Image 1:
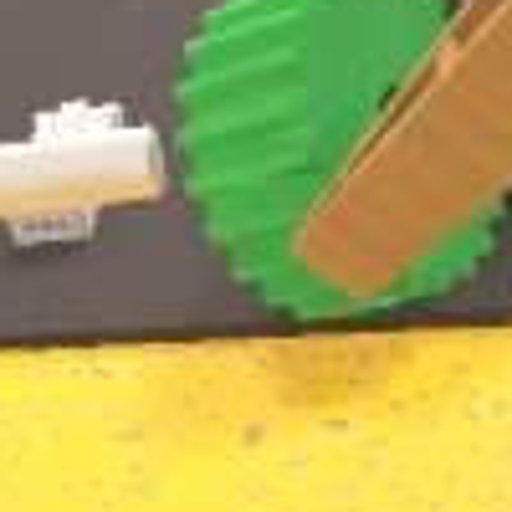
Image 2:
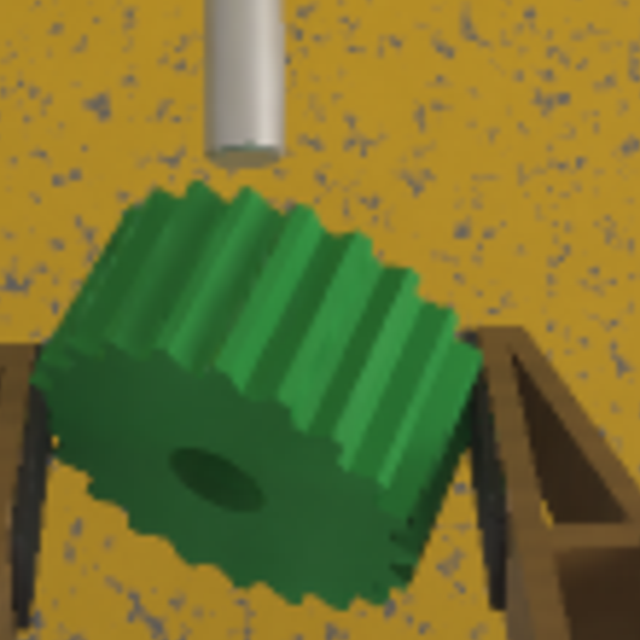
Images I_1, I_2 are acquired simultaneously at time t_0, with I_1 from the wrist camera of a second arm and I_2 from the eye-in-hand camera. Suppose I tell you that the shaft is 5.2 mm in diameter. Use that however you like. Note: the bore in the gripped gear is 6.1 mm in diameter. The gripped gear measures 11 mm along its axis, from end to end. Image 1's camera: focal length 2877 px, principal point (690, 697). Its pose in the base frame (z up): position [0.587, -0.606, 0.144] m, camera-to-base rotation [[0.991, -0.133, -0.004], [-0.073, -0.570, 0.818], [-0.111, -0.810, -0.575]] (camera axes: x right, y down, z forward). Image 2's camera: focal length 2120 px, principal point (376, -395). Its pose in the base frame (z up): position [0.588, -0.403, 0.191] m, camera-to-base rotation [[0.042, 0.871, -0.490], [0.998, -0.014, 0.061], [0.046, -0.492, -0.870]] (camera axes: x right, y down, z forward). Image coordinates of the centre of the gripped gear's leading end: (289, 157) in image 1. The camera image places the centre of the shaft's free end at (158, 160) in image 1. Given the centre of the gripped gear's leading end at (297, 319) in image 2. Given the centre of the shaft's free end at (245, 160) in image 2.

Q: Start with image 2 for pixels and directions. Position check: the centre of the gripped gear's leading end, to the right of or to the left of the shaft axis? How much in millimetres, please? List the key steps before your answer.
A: Leading end at (297, 319), shaft at (245, 160)
Gap along the axis ≈ 9.2 mm
Pushed straight on, it lands at (293, 169)
Its miss has a component of 48.1 px to the right
Scale that way ≈ 15.81 px/mm
Offset = 48.1 / 15.81 = 3.0 mm
=> 3.0 mm right
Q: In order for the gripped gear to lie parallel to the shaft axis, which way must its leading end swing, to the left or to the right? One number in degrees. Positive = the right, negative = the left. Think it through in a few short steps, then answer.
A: Leading end at (297, 319)
10 mm back along its center line: (226, 461)
If it were straight, that would be at (301, 493)
The difference has a component of 73.7 px to the left
At about 17.0 px/mm, that's 73.7 / 17.0 = 4.3 mm
Its rear end leans asin(4.3 / 10) = 25° that way, so its leading end points to the right
=> -25
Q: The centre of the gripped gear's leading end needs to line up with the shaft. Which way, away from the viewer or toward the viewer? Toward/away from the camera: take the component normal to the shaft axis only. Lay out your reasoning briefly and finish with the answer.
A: Image 2: leading end at (297, 319), shaft at (245, 160)
Image 1: leading end at (289, 157), shaft at (158, 160)
Let g be the gap along the axis, d the offset away from image 2's camera, and s the offset to the right in image 2
s ≈ 3.0 mm
In image 2 it looks 9.6 mm out along the axis: 0.97 g + 0.26 d = 9.6
In image 1 it looks 1.1 mm across the axis (down is positive): 0.92 d - 0.4 s = 1.1
Solving: g = 9.2 mm, d = 2.5 mm
=> toward
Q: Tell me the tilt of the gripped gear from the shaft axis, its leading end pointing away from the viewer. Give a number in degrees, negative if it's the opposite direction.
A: +20
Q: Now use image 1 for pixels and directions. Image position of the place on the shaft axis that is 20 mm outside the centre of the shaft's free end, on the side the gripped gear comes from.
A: (423, 124)
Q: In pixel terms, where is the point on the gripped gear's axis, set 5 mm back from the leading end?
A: (339, 143)
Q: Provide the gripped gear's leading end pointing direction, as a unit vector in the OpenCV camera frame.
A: [-0.84, 0.11, 0.54]
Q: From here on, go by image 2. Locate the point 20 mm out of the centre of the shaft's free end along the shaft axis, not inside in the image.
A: (249, 503)
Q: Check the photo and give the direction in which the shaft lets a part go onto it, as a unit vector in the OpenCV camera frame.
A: [-0.04, -0.87, 0.49]
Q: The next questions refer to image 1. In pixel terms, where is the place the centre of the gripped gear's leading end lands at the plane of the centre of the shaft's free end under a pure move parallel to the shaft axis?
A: (168, 174)
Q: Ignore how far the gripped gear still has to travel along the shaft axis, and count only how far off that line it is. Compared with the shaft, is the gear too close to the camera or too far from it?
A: Too far
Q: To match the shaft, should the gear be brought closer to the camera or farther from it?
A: Closer
